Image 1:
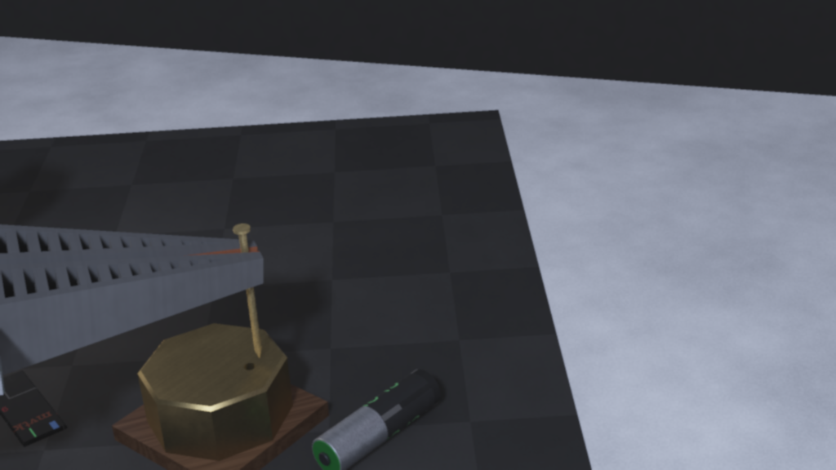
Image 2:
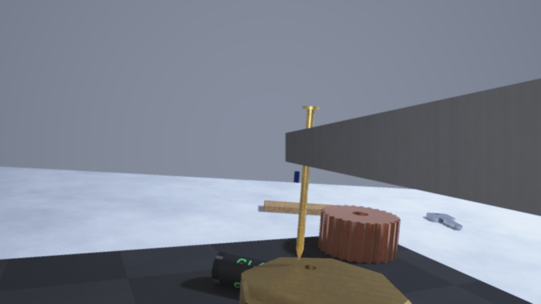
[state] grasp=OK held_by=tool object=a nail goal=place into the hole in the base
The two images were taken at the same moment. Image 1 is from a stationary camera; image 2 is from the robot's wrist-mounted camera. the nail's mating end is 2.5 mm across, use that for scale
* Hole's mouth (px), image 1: (249, 366)
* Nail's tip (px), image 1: (259, 357)
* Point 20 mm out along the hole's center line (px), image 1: (242, 317)
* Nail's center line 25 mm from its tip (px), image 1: (250, 296)
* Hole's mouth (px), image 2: (310, 267)
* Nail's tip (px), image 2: (298, 259)
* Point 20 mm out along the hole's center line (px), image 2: (315, 207)
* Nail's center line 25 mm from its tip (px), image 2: (304, 186)
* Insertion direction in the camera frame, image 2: [-0.07, 0.99, 0.08]
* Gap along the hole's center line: 1.6 mm
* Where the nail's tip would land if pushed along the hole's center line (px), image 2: (298, 264)
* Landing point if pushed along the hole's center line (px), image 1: (259, 361)
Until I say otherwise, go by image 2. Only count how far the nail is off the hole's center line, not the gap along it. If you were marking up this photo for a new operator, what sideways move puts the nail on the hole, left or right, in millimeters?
Right, 3.9 mm
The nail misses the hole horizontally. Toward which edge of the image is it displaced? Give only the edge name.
left
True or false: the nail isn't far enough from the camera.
False
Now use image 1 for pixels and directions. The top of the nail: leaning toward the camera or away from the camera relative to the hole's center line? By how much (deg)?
Away, 0.2°
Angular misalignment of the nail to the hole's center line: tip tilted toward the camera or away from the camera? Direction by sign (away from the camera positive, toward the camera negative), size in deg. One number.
-0.2
